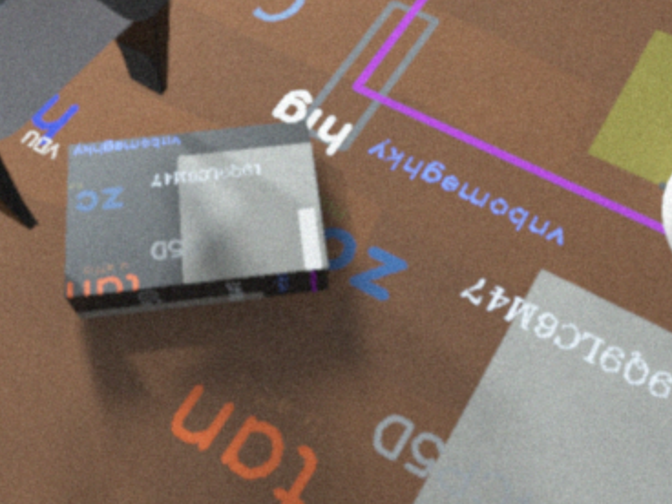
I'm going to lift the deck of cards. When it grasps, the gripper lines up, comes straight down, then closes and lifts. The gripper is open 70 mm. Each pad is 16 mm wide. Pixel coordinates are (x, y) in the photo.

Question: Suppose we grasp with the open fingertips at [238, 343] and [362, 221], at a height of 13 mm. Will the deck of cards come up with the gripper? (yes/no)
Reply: no
